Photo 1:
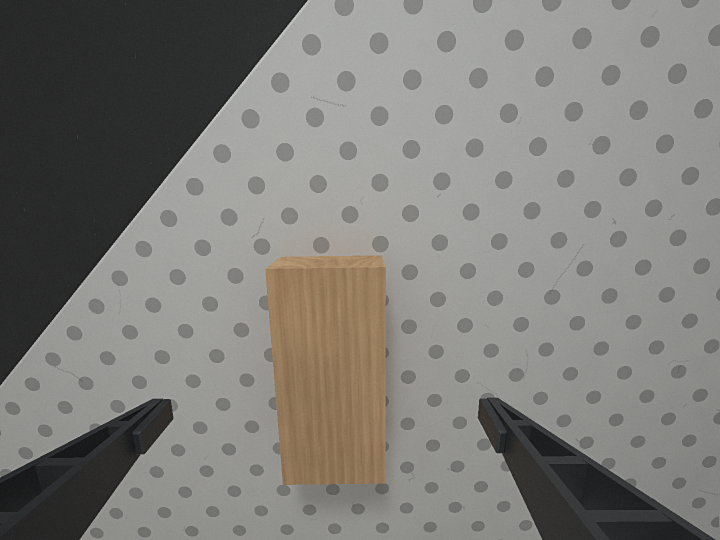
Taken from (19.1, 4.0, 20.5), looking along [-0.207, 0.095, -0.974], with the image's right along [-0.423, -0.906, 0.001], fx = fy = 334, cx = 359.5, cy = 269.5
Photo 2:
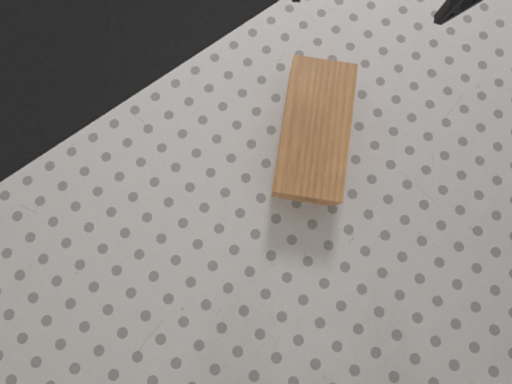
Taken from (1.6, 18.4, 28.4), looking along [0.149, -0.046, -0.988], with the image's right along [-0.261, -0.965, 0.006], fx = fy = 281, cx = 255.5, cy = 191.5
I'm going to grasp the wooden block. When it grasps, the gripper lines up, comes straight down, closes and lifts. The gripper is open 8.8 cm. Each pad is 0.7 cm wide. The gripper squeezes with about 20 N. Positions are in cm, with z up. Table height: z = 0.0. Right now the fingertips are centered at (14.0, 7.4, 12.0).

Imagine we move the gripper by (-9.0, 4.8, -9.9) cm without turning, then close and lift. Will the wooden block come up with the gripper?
Yes.

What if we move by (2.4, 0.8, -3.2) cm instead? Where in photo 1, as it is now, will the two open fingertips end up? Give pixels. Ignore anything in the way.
(166, 311) and (404, 310)

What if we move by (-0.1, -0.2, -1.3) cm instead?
(202, 384) and (472, 383)

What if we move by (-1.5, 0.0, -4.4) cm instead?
(247, 371) and (454, 370)
